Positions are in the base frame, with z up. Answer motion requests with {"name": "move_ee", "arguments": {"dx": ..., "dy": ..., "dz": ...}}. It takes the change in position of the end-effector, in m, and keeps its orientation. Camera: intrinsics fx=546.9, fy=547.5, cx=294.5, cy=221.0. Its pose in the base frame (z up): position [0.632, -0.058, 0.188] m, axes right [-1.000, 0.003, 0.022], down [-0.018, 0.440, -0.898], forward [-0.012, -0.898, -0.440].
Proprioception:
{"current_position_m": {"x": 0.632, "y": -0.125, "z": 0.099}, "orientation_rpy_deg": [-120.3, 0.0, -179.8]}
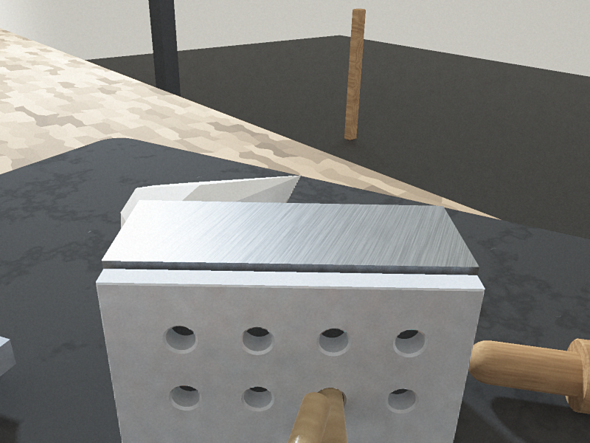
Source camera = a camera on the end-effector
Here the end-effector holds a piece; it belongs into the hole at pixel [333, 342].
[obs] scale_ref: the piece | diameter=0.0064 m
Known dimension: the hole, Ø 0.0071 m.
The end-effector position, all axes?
{"x": 0.632, "y": -0.125, "z": 0.099}
